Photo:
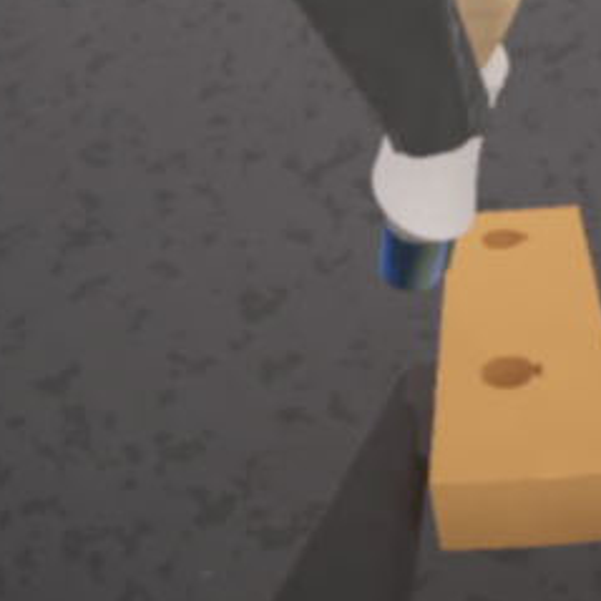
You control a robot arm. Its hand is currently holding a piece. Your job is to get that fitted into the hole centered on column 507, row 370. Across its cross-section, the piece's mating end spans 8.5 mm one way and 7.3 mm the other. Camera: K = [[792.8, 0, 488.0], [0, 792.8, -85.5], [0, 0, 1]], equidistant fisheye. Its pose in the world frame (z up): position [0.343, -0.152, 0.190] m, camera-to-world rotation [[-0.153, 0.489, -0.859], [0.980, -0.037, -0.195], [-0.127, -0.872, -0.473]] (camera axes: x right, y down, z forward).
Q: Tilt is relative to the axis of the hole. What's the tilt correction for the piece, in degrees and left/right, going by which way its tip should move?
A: 12° right

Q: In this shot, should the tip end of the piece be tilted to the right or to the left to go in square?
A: It should be tilted to the right.

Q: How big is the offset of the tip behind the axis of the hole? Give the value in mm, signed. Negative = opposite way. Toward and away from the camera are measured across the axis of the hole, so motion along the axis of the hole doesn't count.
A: -15.4

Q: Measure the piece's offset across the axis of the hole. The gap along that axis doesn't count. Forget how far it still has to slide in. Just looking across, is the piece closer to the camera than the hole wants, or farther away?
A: closer

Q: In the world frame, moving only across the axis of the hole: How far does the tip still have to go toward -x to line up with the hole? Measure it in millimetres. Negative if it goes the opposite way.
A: 16.8

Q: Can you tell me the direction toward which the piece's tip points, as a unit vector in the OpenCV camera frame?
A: [-0.17, 0.92, 0.35]

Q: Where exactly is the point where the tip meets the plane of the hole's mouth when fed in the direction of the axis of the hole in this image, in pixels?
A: (433,444)

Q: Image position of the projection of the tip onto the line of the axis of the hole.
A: (495,204)

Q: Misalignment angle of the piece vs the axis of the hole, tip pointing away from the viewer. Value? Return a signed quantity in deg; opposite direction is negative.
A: 15

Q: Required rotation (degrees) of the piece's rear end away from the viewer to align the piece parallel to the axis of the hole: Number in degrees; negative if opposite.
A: 15

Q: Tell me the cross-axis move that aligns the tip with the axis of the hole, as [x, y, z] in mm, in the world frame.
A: [-16.8, 7.2, -6.5]

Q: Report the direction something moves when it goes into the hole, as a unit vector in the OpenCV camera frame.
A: [0.06, 0.99, 0.13]

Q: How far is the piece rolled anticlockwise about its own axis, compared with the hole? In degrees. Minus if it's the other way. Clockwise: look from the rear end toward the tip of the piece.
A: 22

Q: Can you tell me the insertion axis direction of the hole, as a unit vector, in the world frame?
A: [0.36, 0.00, -0.93]

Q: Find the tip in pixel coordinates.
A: (409,270)

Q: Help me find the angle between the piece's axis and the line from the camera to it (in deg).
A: 43°

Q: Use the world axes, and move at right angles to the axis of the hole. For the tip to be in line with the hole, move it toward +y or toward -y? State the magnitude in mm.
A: +y, 7.2 mm
